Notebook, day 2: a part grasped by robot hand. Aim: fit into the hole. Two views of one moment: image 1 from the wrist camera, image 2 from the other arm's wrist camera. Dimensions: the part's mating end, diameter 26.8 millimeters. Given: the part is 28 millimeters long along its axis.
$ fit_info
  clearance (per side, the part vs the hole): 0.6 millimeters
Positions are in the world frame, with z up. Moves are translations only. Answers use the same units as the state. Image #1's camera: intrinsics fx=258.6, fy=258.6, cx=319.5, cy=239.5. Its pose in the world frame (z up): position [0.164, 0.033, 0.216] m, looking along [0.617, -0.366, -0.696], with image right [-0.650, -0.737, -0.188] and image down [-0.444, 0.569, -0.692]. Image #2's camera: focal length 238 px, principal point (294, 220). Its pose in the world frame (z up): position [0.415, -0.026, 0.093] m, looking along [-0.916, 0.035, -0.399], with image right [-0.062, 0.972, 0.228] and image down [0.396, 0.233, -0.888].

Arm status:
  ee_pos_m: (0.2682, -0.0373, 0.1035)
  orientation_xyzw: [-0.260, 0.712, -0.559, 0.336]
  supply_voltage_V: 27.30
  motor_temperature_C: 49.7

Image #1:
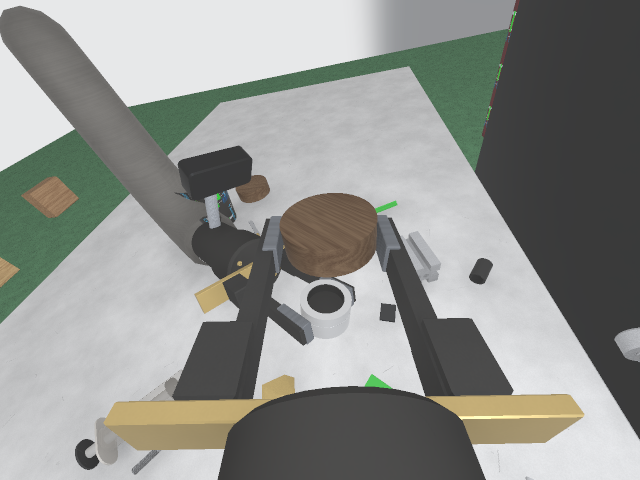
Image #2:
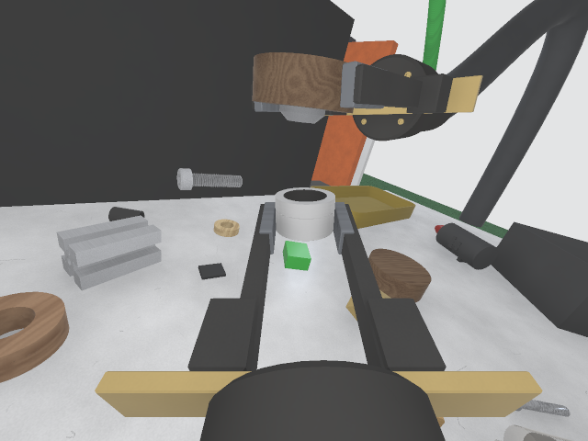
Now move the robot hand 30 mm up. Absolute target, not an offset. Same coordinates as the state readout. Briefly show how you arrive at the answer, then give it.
Now at (0.2682, -0.0373, 0.1035)
Move by (0.0000, 0.0000, 0.0300)
x: 0.2682 + 0.0000 = 0.2682
y: -0.0373 + 0.0000 = -0.0373
z: 0.1035 + 0.0300 = 0.1335
Answer: (0.2682, -0.0373, 0.1335)
